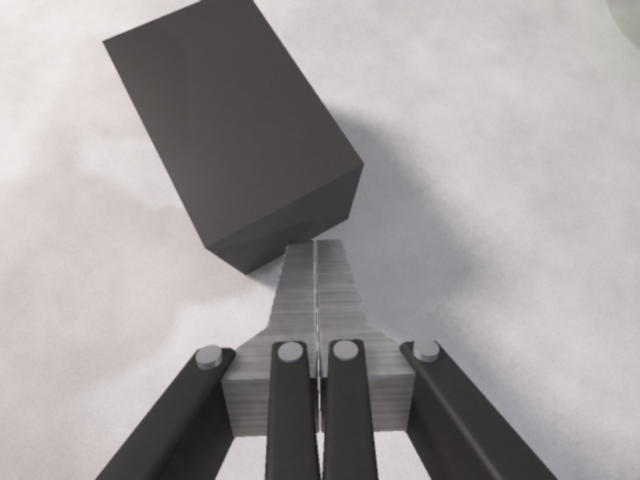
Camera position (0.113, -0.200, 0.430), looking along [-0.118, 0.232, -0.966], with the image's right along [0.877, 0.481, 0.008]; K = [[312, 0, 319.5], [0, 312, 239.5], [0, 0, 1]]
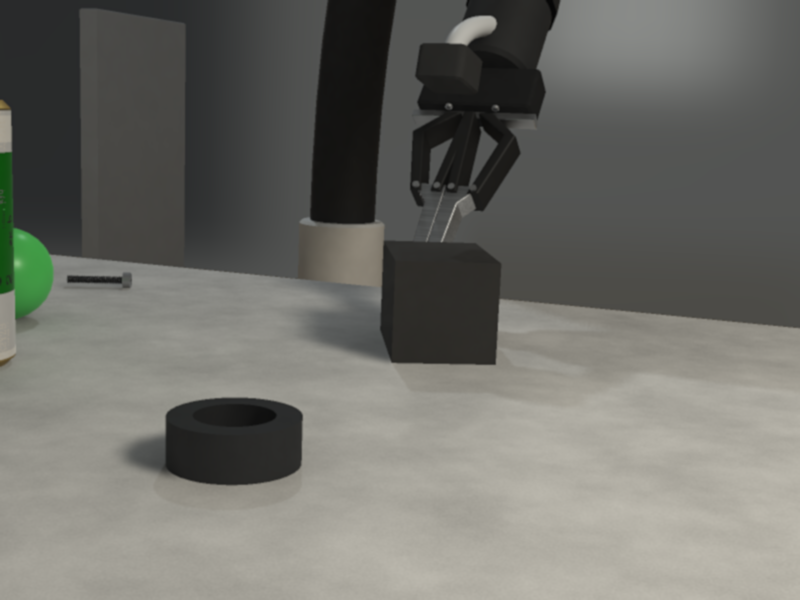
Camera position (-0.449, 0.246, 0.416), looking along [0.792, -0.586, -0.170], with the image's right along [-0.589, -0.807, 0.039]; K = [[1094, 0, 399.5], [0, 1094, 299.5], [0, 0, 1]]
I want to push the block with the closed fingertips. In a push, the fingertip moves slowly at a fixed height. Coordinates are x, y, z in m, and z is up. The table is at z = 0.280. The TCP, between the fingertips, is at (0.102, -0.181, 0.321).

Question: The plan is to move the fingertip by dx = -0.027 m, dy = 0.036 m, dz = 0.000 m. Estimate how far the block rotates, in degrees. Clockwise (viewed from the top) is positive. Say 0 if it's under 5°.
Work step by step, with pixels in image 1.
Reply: The push goes from (315, 260) to (299, 150).
In image 1, it goes mostly up.
The center of mass is at (244, 143). Projected to the push's height, it's at (237, 126).
The push's line passes right of the center of mass.
Pushing up, right of the center of mass, turns it counterclockwise.
Answer: -15

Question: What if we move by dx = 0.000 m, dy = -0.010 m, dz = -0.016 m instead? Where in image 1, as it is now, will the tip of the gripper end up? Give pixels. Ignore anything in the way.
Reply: (303, 289)

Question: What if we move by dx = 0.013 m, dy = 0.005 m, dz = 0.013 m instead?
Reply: (358, 258)
